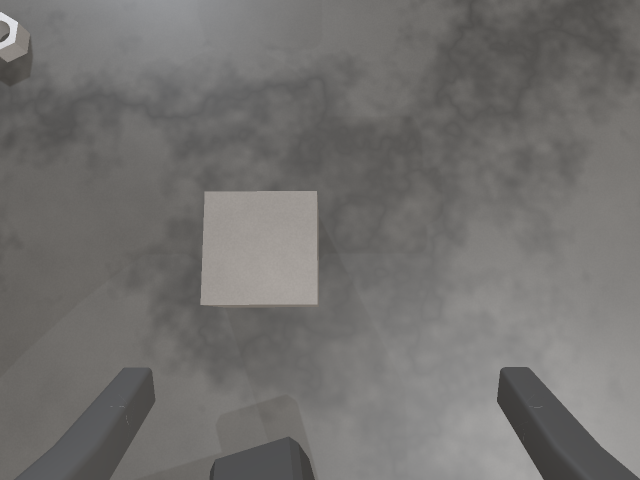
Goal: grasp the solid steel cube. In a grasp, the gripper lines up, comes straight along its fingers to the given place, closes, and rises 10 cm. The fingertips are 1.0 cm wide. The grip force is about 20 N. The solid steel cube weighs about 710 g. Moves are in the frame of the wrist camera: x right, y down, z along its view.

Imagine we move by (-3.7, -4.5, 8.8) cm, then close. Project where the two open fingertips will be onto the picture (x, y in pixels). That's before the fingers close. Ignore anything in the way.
(140, 221) and (336, 221)

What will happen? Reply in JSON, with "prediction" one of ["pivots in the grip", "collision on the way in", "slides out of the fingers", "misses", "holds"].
{"prediction": "holds"}
